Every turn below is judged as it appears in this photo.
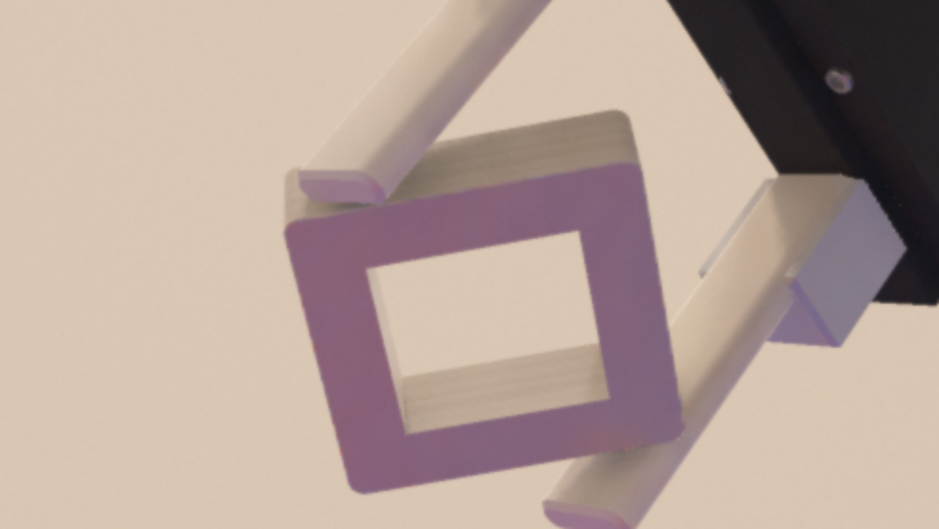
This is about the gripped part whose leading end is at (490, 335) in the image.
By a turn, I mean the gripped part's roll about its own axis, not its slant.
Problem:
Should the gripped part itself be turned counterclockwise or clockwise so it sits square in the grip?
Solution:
Counterclockwise
